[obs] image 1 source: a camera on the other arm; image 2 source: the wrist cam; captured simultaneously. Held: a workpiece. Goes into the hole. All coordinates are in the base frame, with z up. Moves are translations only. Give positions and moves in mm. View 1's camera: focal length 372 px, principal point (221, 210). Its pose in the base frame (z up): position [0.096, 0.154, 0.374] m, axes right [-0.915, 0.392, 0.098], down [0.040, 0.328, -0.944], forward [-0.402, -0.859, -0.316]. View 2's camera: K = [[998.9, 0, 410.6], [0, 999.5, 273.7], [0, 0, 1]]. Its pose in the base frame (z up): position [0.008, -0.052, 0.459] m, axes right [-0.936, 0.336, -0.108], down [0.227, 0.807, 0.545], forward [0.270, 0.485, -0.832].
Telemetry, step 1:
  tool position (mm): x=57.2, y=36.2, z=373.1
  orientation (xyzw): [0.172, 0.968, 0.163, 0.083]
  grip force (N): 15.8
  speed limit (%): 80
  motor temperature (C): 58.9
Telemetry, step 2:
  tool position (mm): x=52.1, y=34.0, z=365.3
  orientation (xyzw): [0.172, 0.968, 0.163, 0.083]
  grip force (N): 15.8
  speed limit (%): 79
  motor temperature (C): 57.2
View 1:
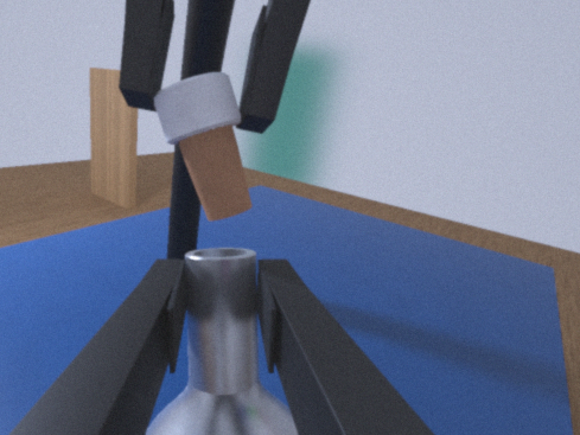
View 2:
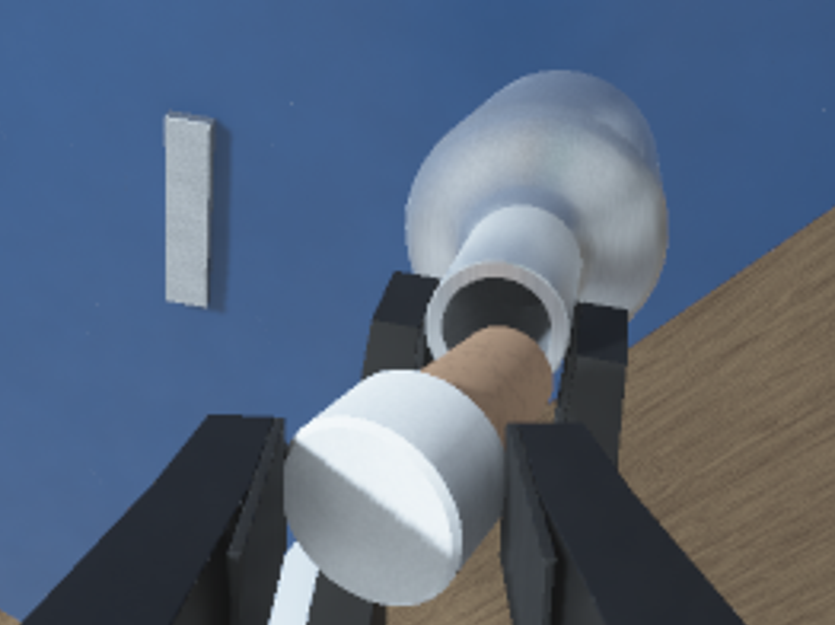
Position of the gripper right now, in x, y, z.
x=52.1, y=34.0, z=365.3

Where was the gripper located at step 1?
x=57.2, y=36.2, z=373.1
